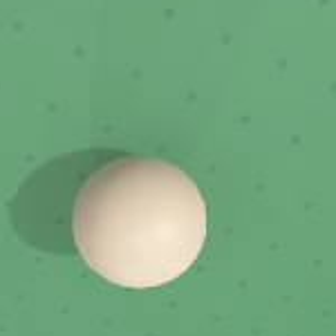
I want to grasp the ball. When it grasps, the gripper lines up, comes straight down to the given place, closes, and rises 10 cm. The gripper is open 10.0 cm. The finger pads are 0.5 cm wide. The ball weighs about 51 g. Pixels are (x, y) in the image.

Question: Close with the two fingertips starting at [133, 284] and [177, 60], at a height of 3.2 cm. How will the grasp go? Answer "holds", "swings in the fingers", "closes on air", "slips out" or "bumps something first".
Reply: holds
